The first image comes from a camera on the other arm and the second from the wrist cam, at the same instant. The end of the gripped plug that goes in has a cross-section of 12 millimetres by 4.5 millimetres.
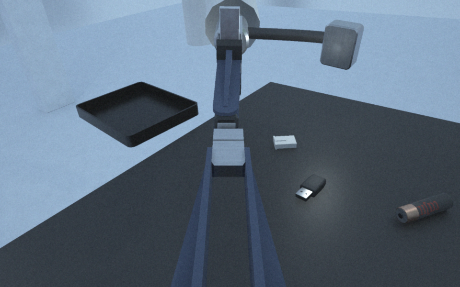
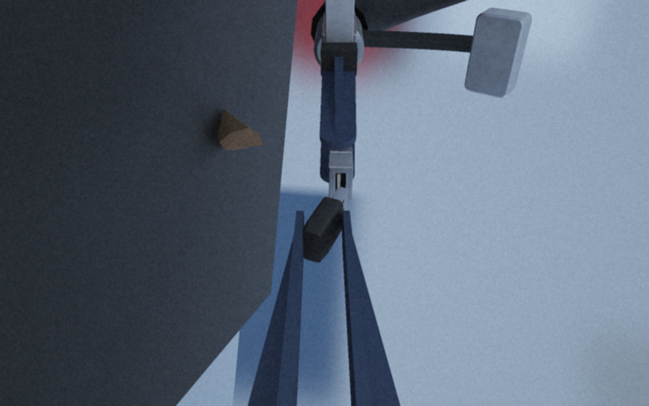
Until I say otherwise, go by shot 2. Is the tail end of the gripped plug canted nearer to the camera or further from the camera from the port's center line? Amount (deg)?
1° further
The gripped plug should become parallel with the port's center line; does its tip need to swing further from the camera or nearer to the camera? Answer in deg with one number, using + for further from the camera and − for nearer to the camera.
1
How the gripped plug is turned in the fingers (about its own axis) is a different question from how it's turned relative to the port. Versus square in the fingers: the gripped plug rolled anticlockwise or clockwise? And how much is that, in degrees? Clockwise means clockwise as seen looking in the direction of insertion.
0°
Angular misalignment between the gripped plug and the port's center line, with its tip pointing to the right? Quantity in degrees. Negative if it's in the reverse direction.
21
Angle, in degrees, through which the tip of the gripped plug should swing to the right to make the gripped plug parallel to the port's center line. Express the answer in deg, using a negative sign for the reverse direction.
-21
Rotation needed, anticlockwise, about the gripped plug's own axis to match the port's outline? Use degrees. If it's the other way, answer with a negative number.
0
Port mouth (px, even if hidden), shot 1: (228, 135)
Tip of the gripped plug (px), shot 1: (226, 126)
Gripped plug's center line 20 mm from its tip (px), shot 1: (226, 121)
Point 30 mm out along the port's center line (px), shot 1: (228, 112)
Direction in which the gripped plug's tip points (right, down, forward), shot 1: [0.02, 0.22, -0.98]
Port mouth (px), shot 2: (340, 184)
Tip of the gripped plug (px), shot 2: (343, 198)
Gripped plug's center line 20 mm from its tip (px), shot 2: (326, 224)
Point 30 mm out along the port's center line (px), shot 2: (340, 224)
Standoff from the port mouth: 9.6 mm
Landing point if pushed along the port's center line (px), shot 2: (343, 186)
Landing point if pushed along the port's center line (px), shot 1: (226, 134)
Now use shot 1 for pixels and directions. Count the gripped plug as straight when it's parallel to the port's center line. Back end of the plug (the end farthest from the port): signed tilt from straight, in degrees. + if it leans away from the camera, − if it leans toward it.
21°
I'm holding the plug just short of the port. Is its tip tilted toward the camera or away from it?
Toward the camera.
